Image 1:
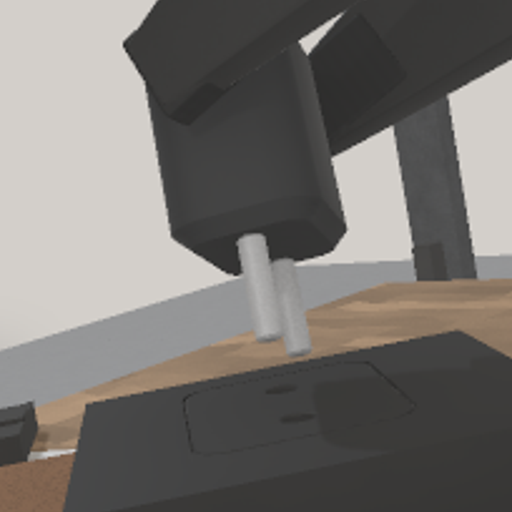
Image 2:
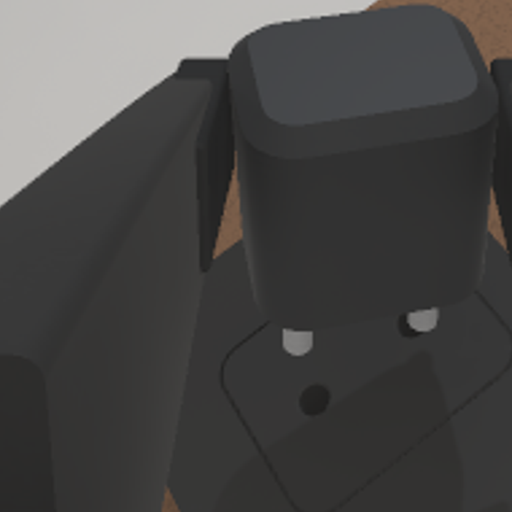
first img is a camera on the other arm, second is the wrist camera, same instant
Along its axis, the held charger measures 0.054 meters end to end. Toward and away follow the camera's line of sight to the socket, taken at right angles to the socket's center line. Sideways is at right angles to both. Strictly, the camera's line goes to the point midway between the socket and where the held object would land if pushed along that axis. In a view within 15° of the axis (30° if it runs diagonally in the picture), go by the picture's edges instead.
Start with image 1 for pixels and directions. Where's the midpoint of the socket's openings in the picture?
(289, 402)
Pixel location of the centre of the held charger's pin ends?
(286, 347)
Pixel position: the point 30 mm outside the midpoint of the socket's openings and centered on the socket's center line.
(256, 213)
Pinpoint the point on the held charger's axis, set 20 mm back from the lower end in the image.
(262, 228)
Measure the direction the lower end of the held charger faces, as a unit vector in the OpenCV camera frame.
[0.19, 0.94, -0.29]
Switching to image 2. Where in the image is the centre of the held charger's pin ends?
(360, 333)
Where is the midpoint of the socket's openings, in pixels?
(362, 359)
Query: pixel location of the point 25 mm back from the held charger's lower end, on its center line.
(360, 219)
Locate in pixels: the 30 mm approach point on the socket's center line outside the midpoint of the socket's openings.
(293, 267)
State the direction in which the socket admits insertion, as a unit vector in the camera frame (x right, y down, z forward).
[0.32, 0.64, 0.70]
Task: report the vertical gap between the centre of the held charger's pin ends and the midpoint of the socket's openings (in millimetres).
8.1 mm
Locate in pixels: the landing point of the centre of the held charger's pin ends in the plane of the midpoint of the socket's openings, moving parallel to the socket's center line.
(377, 356)
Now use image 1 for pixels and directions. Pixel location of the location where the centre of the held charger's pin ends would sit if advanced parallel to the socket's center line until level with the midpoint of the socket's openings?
(294, 397)
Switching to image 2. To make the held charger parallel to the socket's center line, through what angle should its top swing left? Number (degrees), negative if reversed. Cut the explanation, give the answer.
21
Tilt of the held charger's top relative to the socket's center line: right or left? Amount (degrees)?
Right, 21°
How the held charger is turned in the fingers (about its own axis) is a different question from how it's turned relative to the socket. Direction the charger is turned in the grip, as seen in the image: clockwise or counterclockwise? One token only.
counterclockwise
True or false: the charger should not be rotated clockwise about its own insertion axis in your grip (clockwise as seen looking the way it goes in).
False
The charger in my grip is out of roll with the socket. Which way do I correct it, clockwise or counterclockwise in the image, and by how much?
Counterclockwise, by 18°.
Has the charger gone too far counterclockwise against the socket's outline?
No
